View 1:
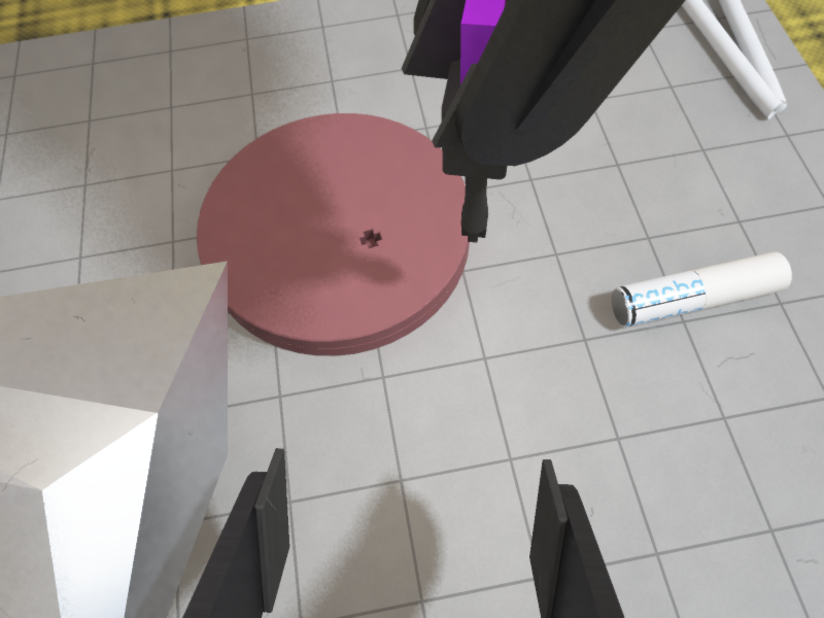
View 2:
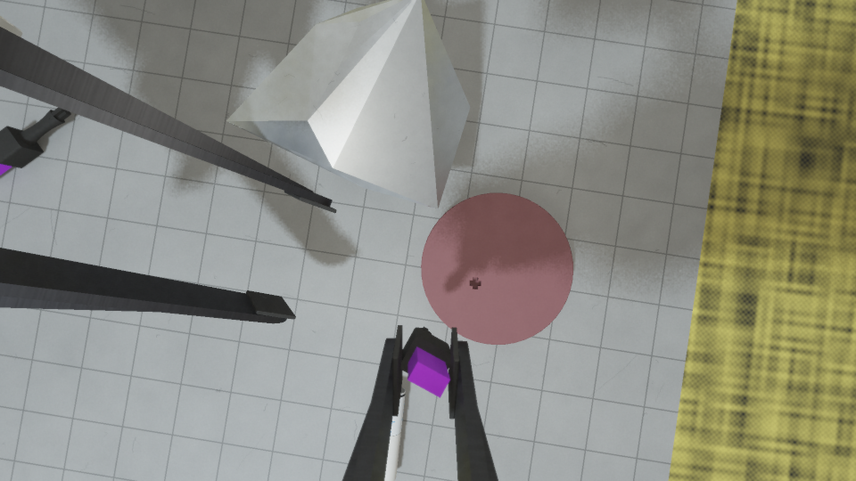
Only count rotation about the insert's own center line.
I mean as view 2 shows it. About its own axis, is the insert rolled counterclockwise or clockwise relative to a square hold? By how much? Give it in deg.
clockwise, 27°
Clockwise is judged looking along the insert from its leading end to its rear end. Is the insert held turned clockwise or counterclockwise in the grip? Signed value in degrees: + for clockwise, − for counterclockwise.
-27
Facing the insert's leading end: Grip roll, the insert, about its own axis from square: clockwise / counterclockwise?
counterclockwise
